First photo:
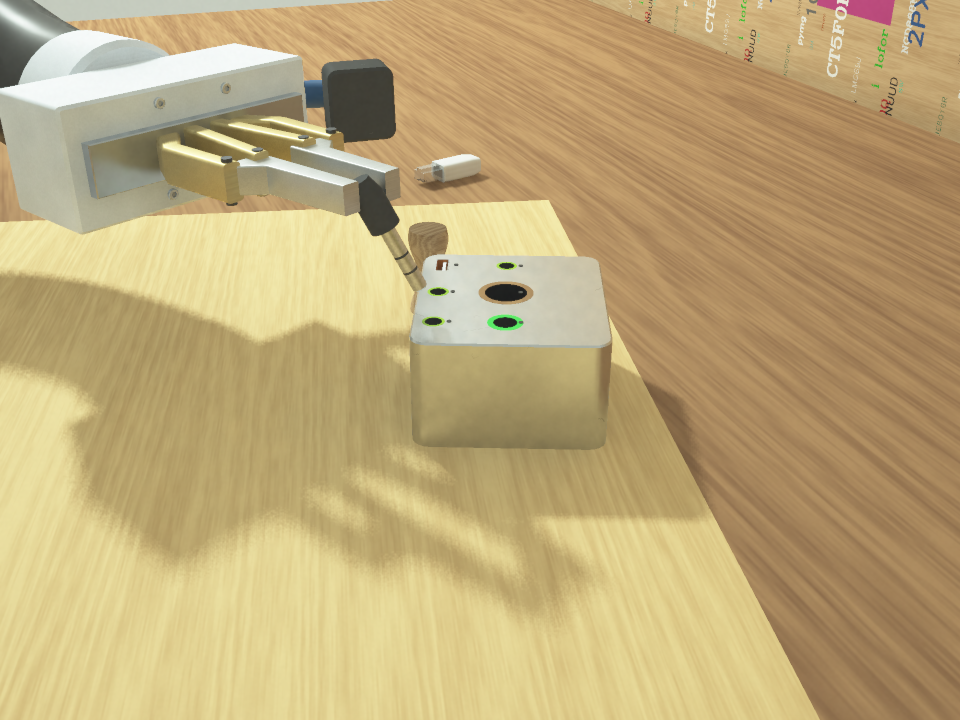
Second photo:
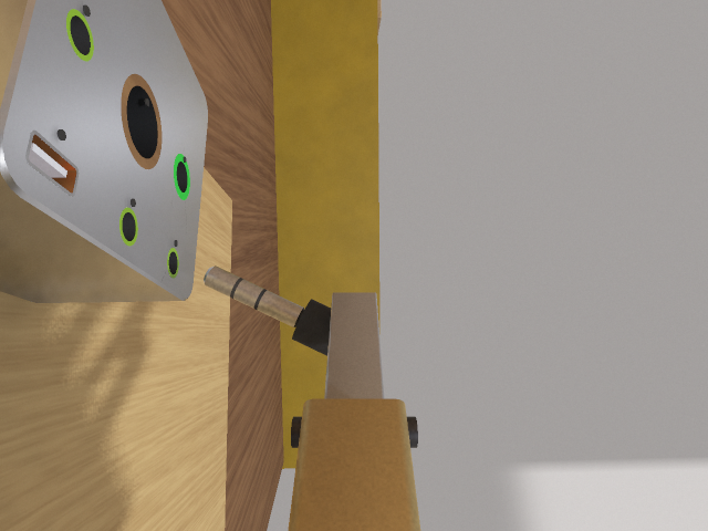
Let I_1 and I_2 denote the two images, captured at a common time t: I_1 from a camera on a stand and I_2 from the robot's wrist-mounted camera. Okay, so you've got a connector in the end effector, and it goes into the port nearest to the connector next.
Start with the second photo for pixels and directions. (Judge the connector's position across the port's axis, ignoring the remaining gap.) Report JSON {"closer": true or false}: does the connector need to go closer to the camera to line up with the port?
{"closer": false}

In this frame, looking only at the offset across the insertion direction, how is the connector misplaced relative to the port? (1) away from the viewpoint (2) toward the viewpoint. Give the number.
2

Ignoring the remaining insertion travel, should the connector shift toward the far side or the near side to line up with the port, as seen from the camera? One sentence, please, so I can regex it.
It should shift toward the far side.

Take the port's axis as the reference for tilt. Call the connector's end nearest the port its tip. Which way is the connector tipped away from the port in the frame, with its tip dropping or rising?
rising

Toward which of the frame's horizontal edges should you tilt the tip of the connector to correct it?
Toward the bottom edge

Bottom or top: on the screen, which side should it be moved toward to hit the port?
top

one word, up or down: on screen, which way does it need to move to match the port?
up

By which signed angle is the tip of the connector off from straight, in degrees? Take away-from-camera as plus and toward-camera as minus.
+4°

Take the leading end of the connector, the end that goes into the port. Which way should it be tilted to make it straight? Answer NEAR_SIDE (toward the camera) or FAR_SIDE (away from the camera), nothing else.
NEAR_SIDE
